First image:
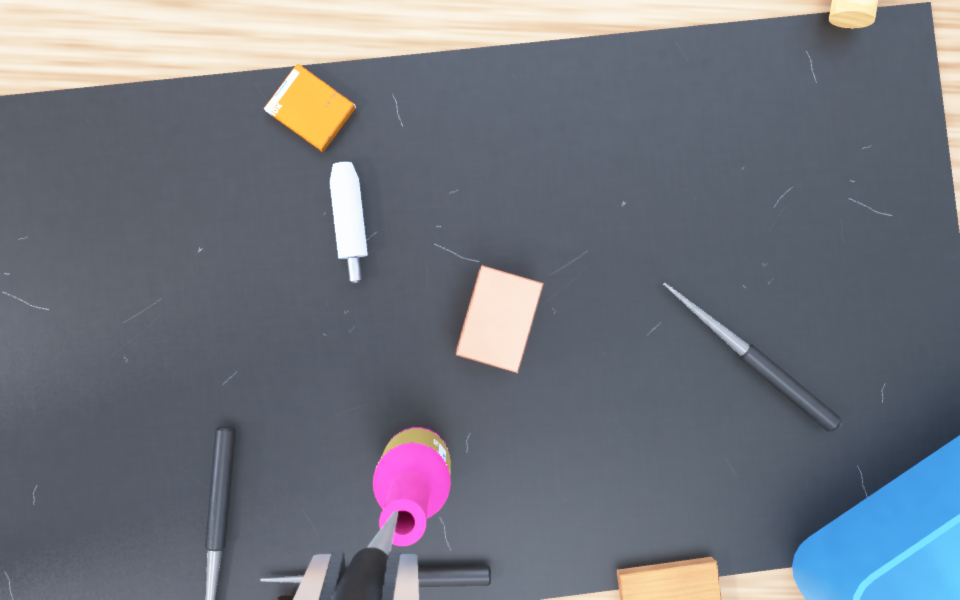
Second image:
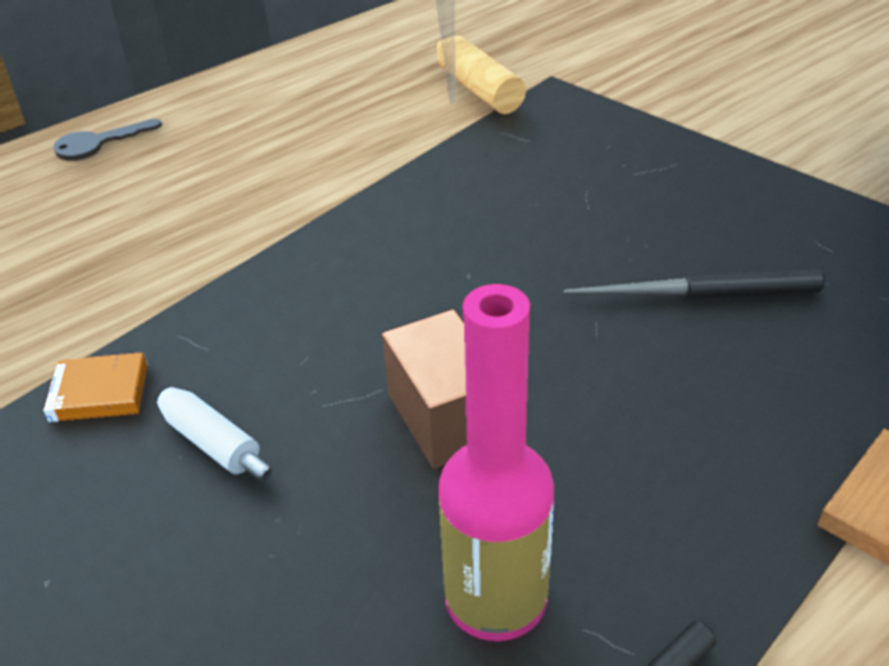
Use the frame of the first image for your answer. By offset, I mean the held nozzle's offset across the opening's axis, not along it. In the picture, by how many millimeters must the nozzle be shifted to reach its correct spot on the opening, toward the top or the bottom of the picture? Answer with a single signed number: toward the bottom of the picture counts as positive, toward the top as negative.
+12.8 mm
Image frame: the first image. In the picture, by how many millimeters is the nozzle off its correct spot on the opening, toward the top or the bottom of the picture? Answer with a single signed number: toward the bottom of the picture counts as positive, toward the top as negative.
-12.8 mm
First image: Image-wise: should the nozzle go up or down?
Down
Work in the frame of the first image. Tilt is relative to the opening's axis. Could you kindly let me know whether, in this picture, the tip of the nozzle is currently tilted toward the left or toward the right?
The tip is tilted toward the right.
